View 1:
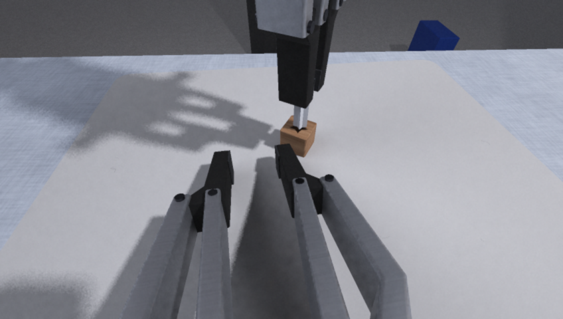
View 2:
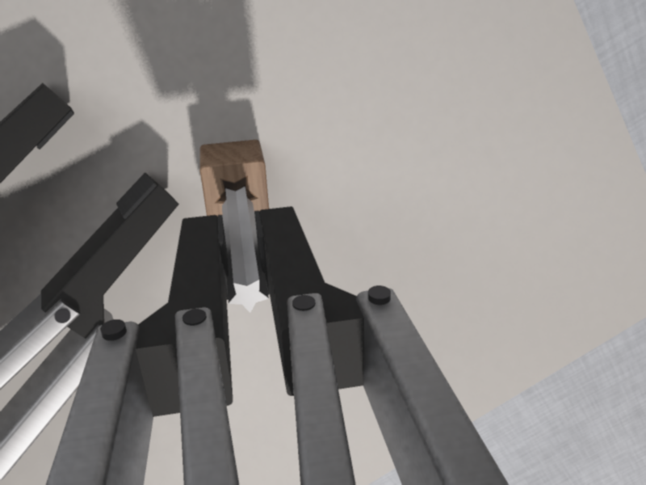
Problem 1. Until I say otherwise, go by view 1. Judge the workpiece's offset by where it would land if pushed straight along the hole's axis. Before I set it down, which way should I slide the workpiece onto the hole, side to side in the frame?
Left

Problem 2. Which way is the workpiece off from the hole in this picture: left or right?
right
